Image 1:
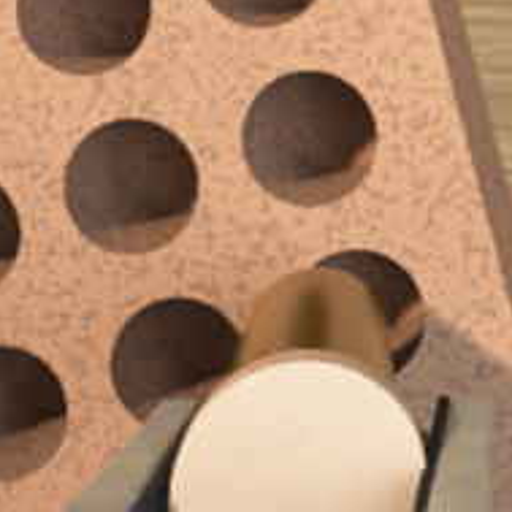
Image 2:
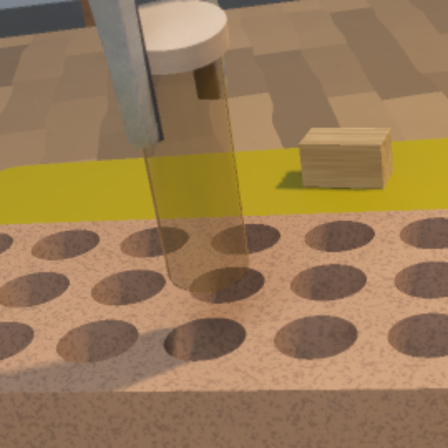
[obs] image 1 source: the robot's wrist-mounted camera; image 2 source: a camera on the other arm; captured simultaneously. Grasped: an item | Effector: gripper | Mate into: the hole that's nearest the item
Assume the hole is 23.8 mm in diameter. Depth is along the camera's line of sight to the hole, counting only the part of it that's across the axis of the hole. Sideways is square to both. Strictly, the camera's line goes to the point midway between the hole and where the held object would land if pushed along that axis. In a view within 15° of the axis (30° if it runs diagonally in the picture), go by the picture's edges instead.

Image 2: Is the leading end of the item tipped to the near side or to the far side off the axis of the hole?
Far side
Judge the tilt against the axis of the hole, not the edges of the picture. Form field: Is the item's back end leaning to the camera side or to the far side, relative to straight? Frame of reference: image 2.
The back end leans 10° to the camera side.
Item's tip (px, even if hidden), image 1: (316, 339)
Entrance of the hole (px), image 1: (357, 317)
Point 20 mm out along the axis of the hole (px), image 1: (338, 357)
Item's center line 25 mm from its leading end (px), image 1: (311, 380)
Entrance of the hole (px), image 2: (205, 338)
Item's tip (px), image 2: (209, 269)
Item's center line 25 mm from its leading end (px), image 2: (196, 193)
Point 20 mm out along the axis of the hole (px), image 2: (193, 277)
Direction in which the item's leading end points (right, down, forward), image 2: [0.05, 0.74, 0.67]
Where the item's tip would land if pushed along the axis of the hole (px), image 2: (220, 334)
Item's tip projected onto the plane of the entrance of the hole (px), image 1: (337, 299)
